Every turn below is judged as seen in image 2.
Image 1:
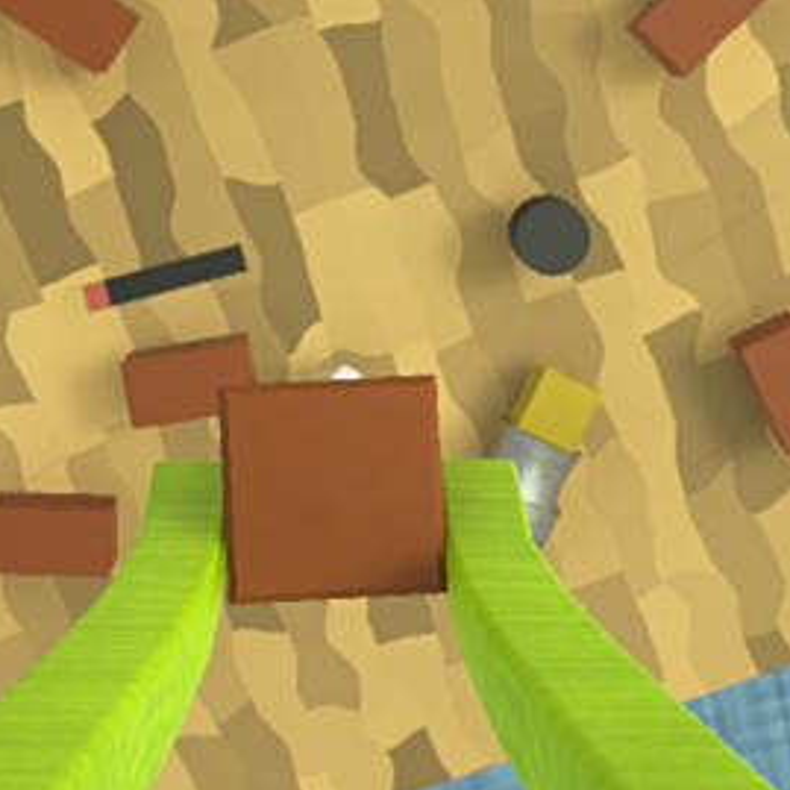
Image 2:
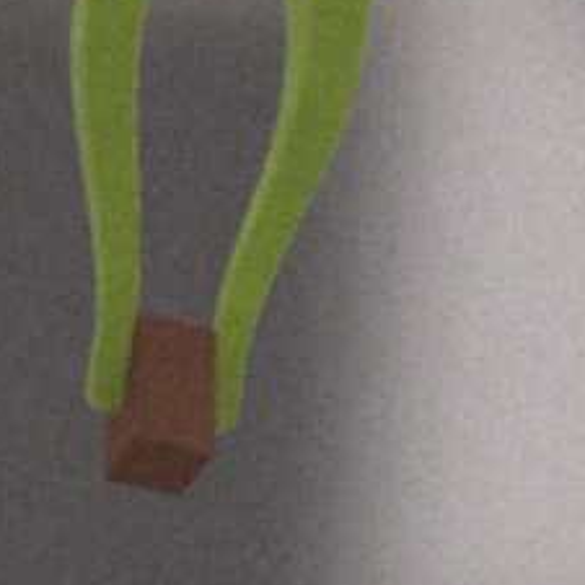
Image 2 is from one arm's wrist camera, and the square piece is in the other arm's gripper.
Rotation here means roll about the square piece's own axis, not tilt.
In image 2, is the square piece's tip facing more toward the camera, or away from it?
Toward
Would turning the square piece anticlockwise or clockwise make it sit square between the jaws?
Anticlockwise
